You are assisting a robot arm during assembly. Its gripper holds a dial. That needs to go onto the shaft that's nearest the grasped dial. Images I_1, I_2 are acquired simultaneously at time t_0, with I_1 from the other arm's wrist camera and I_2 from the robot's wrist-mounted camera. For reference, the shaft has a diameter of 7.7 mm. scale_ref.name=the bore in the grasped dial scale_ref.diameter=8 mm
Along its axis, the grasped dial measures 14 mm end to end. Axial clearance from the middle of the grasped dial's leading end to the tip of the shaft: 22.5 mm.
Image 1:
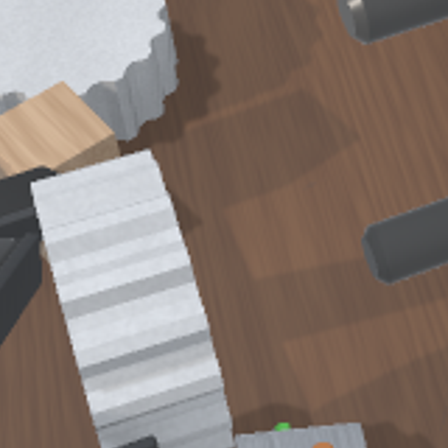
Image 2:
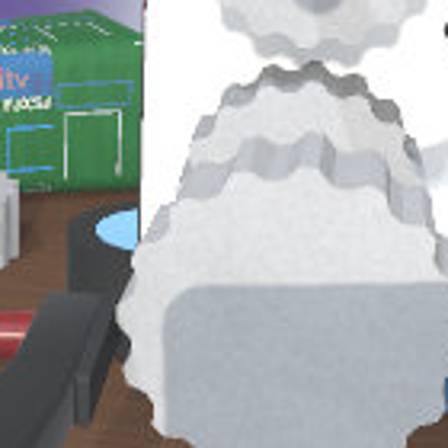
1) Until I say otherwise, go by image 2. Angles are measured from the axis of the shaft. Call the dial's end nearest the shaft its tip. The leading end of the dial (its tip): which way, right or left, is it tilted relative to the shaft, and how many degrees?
Right, 2.5°
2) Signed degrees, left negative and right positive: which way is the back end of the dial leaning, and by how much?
-2.5°
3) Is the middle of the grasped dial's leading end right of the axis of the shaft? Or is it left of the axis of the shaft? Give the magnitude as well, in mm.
0.2 mm right
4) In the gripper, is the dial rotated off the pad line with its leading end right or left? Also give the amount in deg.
2.5° right
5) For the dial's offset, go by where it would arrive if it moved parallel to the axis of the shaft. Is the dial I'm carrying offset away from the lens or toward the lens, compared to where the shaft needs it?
It's offset toward the lens.
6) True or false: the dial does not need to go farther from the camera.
False
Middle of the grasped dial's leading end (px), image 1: (189, 297)
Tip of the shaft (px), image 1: (369, 258)
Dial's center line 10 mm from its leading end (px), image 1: (106, 322)
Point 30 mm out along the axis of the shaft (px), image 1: (134, 342)
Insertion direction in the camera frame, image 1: [0.93, -0.30, 0.23]
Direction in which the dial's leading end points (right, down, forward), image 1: [0.94, -0.26, 0.21]
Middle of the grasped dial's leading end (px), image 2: (298, 287)
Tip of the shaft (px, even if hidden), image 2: (298, 257)
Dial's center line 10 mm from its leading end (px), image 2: (292, 321)
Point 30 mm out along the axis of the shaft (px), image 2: (293, 354)
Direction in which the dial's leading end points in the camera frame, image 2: [0.10, -0.22, 0.97]
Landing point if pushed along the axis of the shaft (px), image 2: (302, 222)
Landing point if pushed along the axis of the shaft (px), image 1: (367, 234)
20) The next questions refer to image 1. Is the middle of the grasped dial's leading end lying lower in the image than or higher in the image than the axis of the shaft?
Higher
